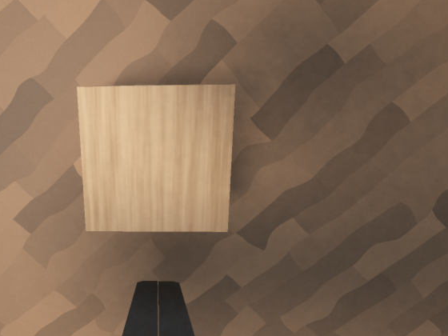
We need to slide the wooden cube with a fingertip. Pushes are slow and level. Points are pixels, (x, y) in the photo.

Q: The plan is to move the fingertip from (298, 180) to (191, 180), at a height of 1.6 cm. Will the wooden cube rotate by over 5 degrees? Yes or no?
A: Yes
